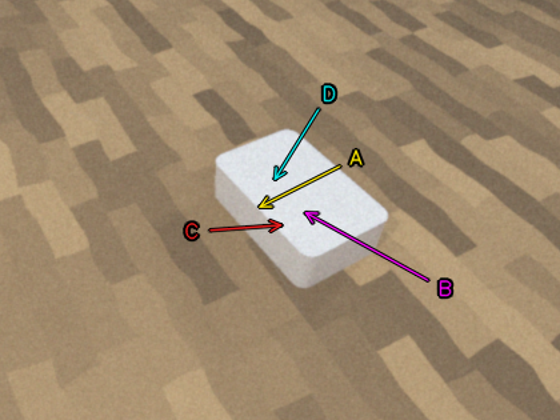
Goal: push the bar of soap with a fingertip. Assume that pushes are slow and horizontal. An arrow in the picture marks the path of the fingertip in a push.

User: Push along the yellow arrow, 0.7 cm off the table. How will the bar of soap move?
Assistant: It slides, and turns counterclockwise by about 30° (seen from above).

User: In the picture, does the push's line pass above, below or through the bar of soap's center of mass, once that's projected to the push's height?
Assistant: Above it

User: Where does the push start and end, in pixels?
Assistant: From (339, 166) to (260, 206)
